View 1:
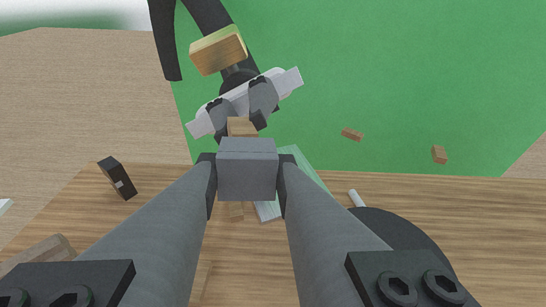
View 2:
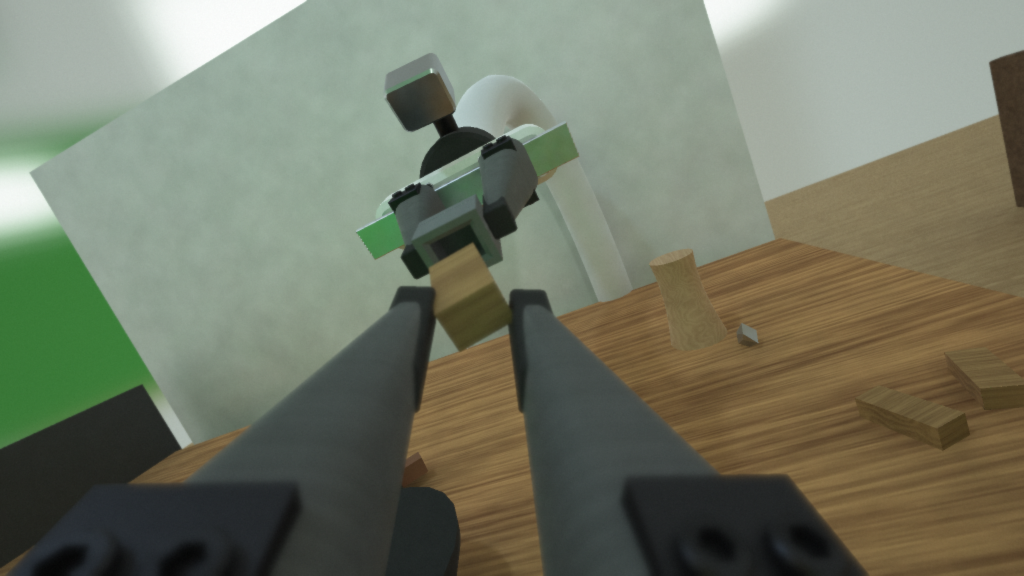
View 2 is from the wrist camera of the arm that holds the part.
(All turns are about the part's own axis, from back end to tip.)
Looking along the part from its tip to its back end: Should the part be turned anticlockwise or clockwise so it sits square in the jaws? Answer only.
anticlockwise
